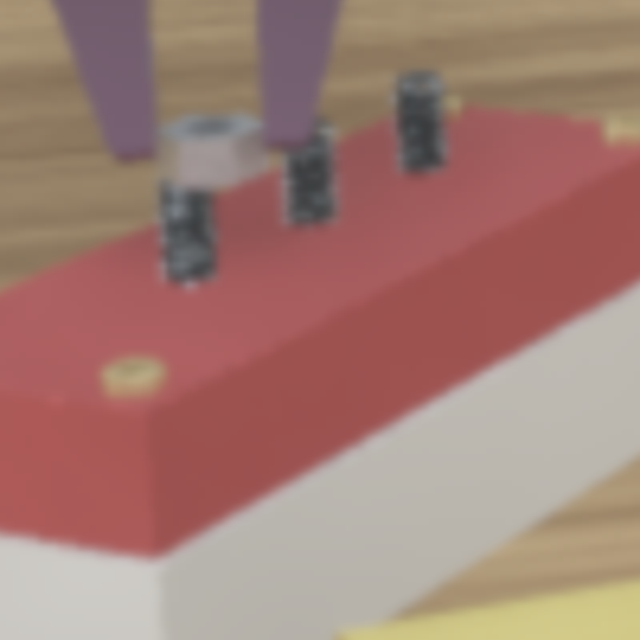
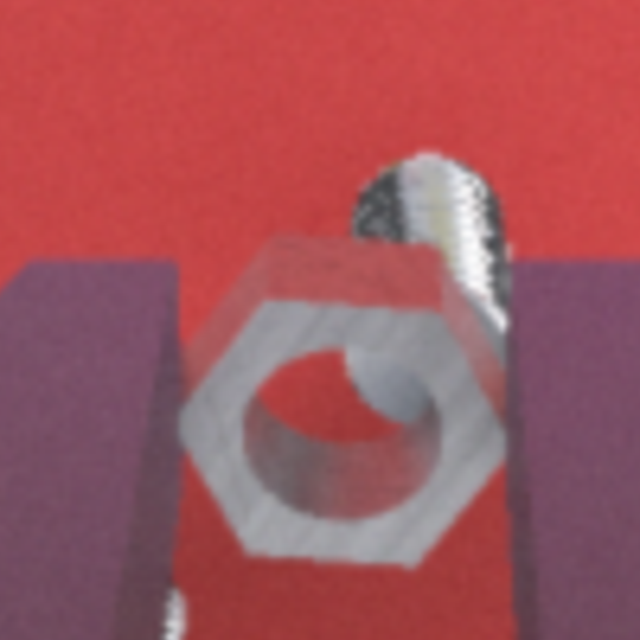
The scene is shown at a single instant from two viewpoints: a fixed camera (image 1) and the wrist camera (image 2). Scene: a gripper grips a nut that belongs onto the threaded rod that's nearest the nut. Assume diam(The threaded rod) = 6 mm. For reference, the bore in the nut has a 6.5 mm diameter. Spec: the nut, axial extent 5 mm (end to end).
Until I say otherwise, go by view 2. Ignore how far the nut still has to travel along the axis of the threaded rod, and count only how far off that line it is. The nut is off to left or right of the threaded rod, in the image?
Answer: Left
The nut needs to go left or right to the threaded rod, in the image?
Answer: Right
